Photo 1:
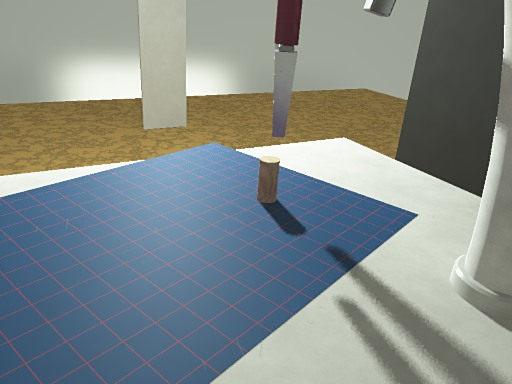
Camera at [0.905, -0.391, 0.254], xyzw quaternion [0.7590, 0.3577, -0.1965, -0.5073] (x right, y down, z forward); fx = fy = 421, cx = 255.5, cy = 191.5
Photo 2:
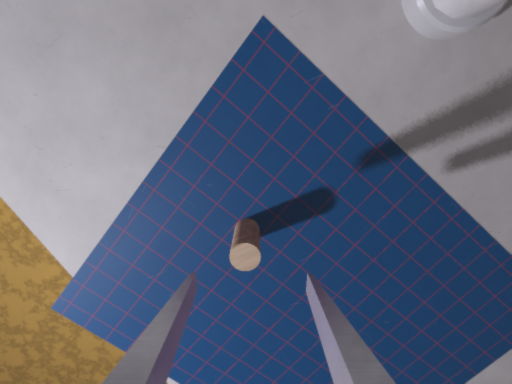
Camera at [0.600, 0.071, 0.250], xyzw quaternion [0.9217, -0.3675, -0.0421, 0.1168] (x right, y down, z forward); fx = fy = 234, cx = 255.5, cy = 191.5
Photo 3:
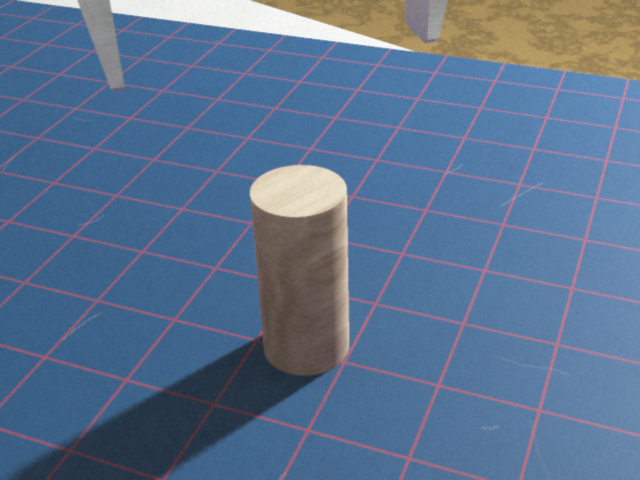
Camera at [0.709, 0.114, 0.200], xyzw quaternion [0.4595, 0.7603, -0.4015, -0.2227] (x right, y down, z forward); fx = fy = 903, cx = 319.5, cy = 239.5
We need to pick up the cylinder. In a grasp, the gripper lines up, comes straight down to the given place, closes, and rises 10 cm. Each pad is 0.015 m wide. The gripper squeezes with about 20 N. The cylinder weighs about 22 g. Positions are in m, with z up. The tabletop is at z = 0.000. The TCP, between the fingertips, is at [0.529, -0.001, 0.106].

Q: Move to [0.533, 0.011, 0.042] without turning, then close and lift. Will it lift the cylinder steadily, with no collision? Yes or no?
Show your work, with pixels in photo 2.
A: Open fingertips: [207, 229] and [287, 230]
Their height above the table: 0.042 m
Way in: clear.
The fingers overlap it by 0.018 m from their tips.
They meet a corner or a slope.
That's too steep for friction to hold.
Answer: No

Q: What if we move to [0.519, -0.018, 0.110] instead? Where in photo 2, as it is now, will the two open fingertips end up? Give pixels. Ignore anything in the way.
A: [203, 308] and [312, 309]

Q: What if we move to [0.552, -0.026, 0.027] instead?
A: [248, 235] and [322, 236]

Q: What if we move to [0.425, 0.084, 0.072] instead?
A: [47, 267] and [139, 268]

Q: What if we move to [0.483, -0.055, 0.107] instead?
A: [206, 362] and [306, 362]

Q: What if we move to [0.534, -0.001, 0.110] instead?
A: [200, 279] and [313, 280]

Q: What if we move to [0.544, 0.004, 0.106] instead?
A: [206, 262] and [318, 264]

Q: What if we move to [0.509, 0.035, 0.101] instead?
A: [141, 260] and [250, 261]

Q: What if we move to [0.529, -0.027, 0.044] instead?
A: [231, 258] and [309, 259]
